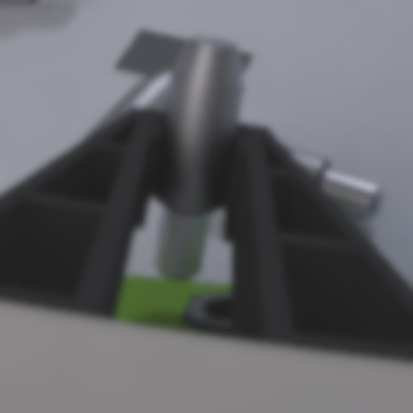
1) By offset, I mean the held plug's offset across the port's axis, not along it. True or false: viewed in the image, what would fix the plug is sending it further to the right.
True
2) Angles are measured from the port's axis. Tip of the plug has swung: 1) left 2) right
1
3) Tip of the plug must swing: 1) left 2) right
2
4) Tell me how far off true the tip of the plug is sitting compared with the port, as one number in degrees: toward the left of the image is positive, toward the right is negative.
8°
